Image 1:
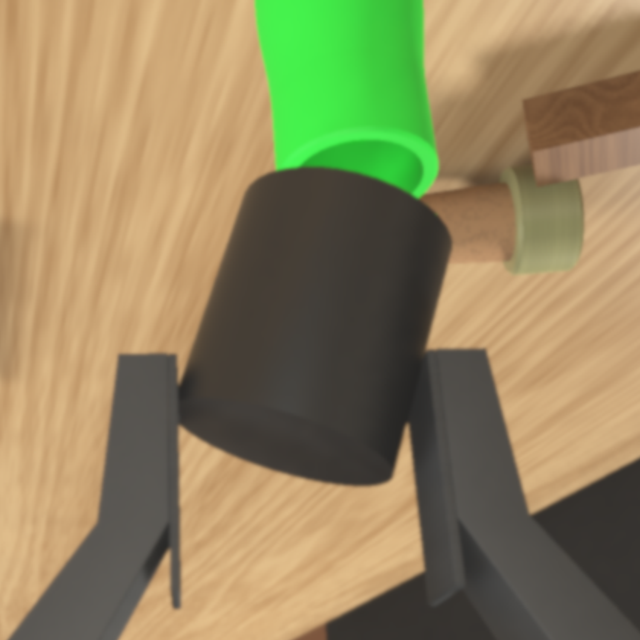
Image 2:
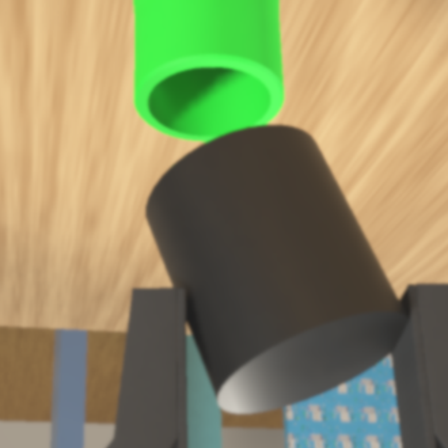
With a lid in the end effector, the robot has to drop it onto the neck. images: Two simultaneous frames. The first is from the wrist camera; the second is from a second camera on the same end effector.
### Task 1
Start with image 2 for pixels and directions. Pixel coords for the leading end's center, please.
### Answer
(232, 186)
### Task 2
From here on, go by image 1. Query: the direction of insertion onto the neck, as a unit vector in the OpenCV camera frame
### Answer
[-0.01, -0.91, 0.41]
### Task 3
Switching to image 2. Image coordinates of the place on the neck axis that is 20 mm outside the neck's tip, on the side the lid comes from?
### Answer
(212, 233)
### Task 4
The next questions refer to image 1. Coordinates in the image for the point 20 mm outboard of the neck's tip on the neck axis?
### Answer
(371, 314)
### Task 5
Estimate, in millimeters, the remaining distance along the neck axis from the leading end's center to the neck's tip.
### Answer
10.3 mm
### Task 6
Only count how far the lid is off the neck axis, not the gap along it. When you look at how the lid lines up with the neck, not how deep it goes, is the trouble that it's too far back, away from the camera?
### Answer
No
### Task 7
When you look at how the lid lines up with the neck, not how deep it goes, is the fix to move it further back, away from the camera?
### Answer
Yes
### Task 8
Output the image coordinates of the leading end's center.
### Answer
(345, 226)
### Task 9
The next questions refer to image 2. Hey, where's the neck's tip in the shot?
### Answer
(209, 103)
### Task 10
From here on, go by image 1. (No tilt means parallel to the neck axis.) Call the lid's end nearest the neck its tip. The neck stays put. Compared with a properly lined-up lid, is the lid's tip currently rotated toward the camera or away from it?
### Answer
The tip is rotated 1.7° toward the camera.
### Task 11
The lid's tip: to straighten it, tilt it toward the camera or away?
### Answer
Away, by 1.7°.
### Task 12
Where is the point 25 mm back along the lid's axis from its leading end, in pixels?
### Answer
(289, 412)
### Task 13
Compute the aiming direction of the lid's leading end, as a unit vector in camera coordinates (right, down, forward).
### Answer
[0.31, -0.90, 0.30]
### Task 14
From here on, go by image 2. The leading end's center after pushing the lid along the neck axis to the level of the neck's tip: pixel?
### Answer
(230, 122)
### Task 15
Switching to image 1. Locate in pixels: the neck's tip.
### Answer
(356, 180)
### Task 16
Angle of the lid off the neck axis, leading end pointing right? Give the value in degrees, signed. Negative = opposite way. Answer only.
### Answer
19.6
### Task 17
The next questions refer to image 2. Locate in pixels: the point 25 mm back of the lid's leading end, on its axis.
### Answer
(301, 338)
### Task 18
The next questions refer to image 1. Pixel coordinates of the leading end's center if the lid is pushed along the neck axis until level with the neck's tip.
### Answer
(338, 157)
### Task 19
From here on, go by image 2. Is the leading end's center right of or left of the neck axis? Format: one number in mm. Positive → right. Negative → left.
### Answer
2.9
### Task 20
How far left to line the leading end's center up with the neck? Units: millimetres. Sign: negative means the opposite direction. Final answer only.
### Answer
2.9
